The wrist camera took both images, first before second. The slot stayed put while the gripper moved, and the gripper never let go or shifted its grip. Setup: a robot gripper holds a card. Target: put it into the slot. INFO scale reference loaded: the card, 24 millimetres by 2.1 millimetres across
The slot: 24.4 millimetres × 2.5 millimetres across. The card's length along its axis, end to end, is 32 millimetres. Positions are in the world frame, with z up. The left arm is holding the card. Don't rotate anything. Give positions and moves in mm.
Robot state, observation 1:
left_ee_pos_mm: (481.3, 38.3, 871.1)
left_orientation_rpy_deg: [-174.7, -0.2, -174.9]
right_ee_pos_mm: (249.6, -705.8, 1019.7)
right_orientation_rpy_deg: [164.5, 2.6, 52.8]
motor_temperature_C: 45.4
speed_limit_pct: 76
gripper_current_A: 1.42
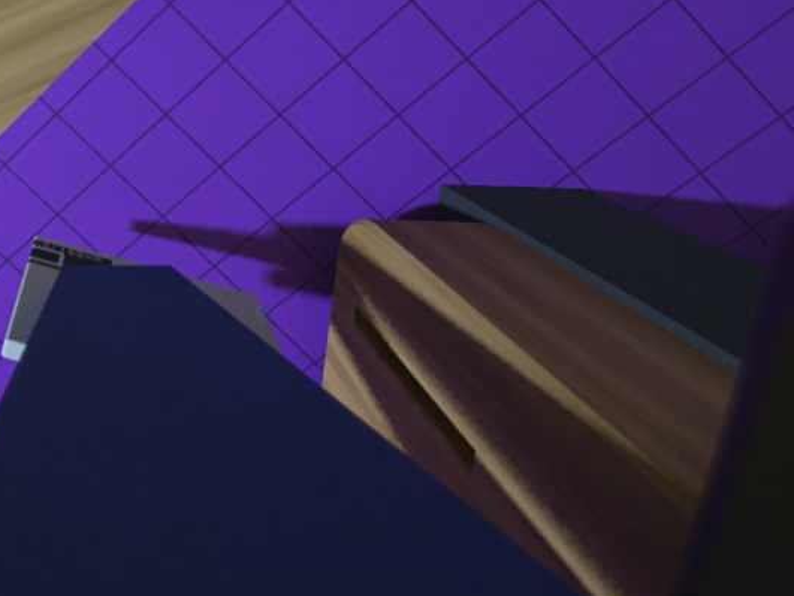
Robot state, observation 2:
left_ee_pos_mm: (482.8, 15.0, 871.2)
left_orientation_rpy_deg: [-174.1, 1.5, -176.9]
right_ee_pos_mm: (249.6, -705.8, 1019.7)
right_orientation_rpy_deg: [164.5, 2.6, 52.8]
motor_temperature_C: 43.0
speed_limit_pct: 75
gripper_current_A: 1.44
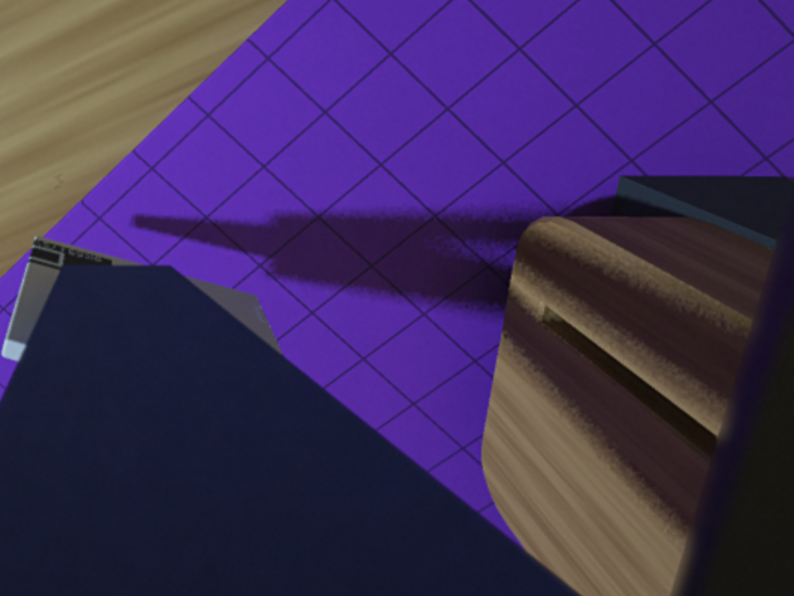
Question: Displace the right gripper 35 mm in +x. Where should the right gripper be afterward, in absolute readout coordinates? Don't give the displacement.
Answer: (284.6, -705.8, 1019.7)

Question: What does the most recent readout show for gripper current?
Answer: 1.44 A

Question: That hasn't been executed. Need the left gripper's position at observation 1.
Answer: (481.3, 38.3, 871.1)

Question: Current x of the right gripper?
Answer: 249.6
